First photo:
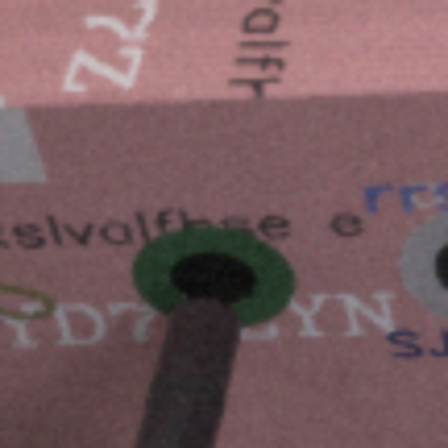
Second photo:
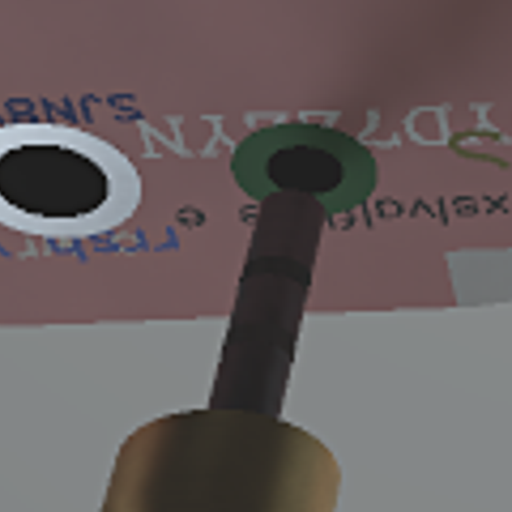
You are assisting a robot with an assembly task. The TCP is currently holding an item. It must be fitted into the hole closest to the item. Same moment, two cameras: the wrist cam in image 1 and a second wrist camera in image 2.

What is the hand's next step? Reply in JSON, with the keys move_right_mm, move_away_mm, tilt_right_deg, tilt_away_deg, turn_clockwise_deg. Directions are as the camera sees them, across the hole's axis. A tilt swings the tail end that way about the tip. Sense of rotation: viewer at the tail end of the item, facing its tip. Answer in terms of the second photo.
{"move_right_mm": 0.1, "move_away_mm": -0.1, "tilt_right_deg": 0, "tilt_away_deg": 0, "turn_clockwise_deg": 0}
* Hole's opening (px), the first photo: [214, 278]
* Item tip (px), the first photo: [208, 312]
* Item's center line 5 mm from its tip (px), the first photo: [182, 414]
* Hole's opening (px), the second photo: [304, 169]
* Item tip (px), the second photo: [294, 202]
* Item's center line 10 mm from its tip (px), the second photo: [249, 388]
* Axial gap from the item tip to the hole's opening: 1.8 mm
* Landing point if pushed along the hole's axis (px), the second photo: [302, 171]
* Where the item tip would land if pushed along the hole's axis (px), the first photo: [216, 277]
